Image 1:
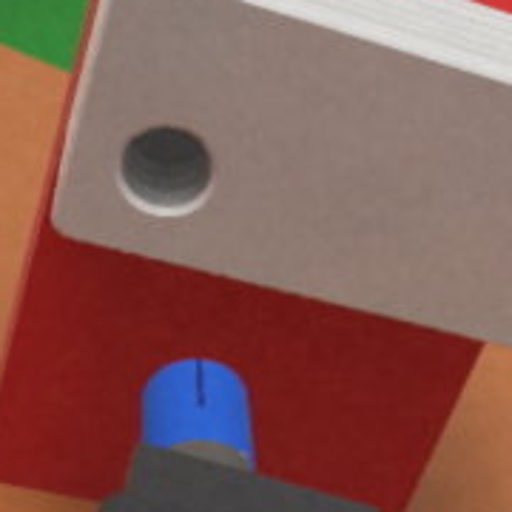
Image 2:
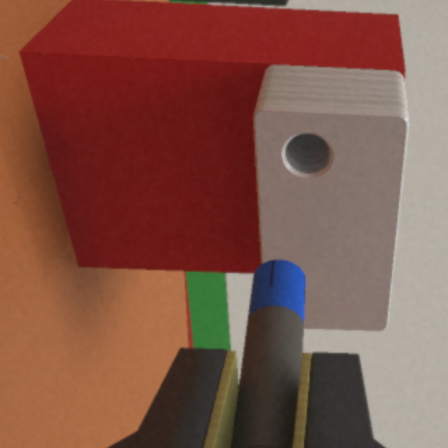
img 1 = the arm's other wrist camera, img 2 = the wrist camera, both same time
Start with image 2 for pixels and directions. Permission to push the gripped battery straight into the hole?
No. Swing the gripped battery's back end 2° left, pivoting on its tip. Shift the gripped battery 3 mm right and 5 mm toward the camera. Then slide it straight in.
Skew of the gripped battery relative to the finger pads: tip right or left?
Left
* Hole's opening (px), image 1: (166, 171)
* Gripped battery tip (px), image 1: (194, 400)
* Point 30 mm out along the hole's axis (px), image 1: (160, 302)
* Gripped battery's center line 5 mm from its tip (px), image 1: (196, 430)
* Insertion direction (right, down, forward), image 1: [-0.12, -0.58, 0.81]
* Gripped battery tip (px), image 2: (279, 278)
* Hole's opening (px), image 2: (307, 155)
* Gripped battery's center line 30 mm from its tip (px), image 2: (269, 395)
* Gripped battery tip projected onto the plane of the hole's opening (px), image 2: (295, 171)
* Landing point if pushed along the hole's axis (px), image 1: (196, 202)
